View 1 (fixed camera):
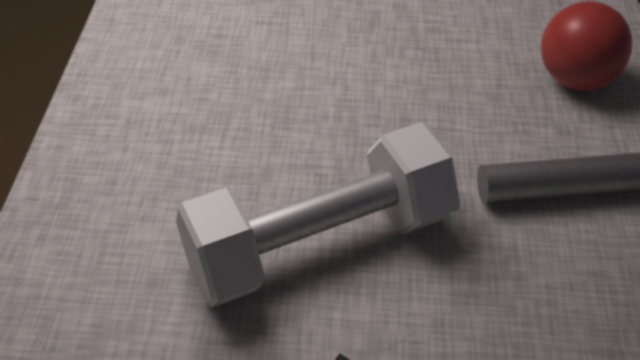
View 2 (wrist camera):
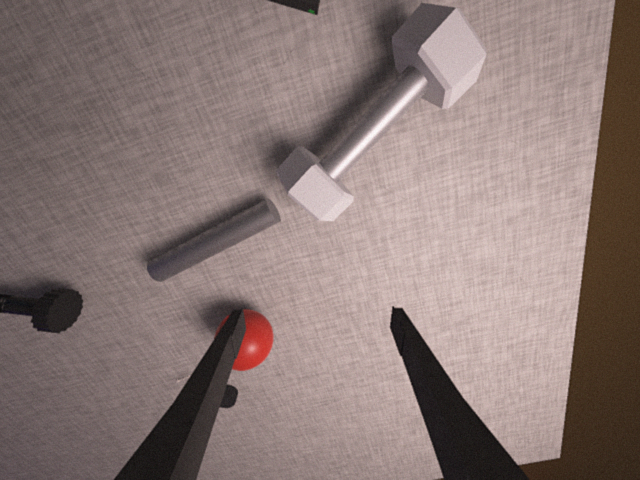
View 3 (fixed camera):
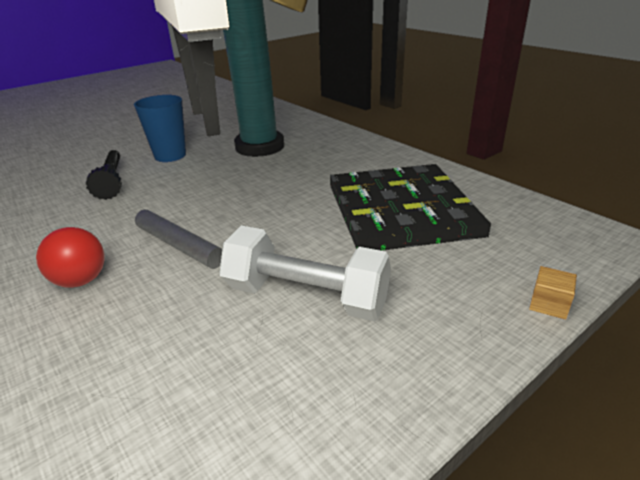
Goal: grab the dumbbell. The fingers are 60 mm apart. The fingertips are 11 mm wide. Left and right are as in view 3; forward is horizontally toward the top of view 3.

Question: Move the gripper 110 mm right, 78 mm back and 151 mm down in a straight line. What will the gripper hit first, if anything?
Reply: Nothing
